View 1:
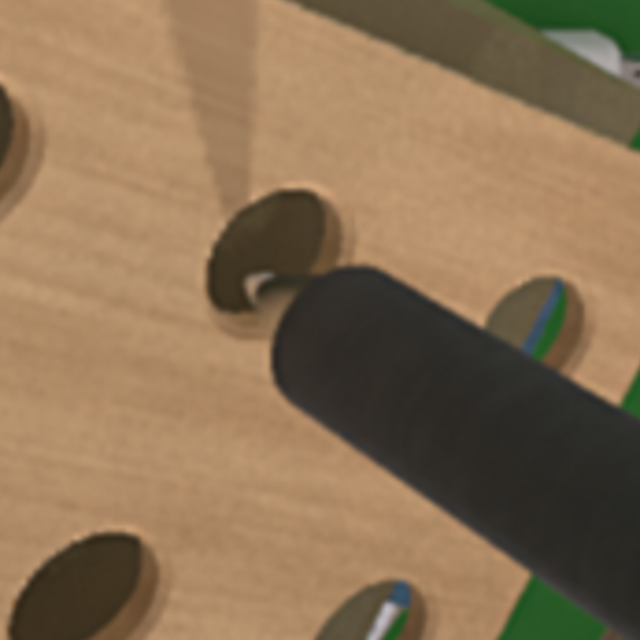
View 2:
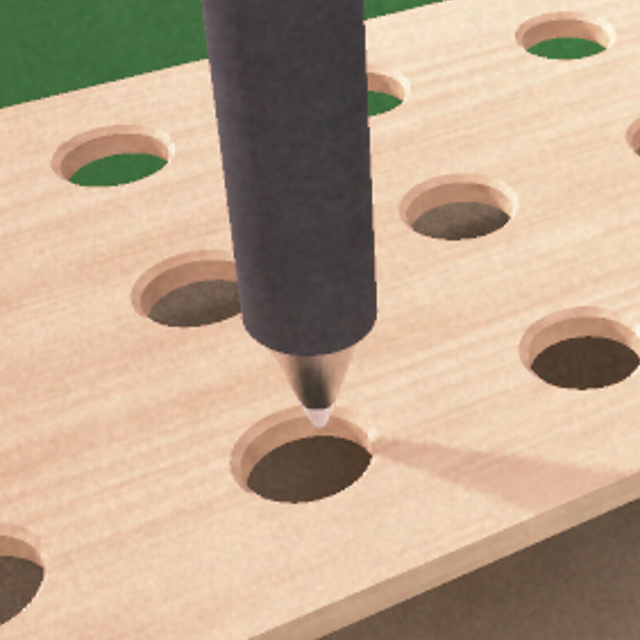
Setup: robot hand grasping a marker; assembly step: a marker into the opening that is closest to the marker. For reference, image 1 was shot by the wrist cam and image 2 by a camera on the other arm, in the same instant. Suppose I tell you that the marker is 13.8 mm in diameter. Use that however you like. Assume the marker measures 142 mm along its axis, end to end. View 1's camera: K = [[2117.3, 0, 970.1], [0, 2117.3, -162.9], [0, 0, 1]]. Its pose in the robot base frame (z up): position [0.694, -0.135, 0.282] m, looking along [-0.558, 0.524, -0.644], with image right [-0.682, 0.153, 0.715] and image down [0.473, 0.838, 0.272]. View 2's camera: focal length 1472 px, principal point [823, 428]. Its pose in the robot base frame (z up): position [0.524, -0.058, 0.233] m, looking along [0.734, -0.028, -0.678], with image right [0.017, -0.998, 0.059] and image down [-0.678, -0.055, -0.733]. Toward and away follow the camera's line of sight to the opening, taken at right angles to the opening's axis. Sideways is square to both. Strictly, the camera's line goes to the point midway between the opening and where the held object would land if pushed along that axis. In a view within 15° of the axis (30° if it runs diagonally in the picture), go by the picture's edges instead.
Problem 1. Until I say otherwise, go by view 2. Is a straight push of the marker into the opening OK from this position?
Not yet. Tilt the marker's back end 6 degrees left and 4 degrees away from the camera, pivoting on its leading end. Move the marker 2 mm left and 3 mm towards the camera. Then push it straight in.

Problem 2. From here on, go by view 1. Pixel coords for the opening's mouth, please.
[280, 261]

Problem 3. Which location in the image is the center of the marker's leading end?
[252, 281]

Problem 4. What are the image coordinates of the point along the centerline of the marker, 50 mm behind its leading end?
[553, 474]

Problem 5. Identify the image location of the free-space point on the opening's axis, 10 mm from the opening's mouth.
[334, 304]

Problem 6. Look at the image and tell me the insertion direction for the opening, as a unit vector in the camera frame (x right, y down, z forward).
[-0.72, -0.27, 0.64]

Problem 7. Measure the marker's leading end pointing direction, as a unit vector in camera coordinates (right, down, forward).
[-0.71, -0.16, 0.69]

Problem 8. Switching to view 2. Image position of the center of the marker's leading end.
[319, 423]

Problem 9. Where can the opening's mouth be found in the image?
[305, 452]

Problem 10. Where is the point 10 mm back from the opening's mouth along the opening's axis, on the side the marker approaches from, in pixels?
[289, 386]

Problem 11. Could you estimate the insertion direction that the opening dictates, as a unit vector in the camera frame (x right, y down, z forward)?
[-0.06, 0.73, 0.68]

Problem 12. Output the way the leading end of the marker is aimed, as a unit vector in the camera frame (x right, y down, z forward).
[-0.18, 0.70, 0.69]

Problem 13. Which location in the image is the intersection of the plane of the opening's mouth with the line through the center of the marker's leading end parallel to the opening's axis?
[321, 431]

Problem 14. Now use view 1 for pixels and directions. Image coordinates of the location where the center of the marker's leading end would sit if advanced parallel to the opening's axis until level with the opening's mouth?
[245, 276]

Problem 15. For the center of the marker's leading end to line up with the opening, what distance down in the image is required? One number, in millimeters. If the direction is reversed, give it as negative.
-3

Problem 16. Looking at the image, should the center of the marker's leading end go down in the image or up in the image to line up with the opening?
Up

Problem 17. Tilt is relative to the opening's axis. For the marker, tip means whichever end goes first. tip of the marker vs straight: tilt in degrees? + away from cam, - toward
+6°

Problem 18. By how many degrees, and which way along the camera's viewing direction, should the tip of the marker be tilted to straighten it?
6° toward the camera
